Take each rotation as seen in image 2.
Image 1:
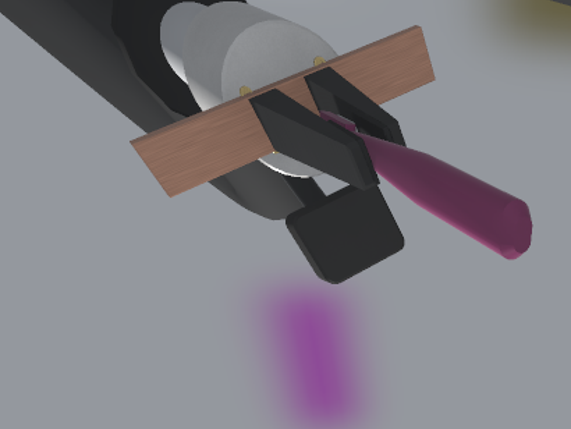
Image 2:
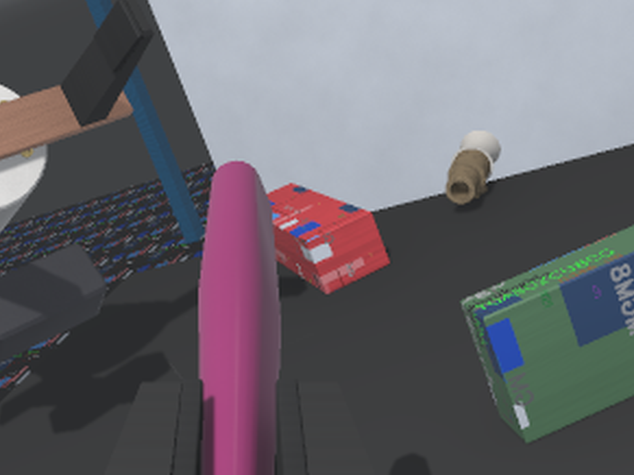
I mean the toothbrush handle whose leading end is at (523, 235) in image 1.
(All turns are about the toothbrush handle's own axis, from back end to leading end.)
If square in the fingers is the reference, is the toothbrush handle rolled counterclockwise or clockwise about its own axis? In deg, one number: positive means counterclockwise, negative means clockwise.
21
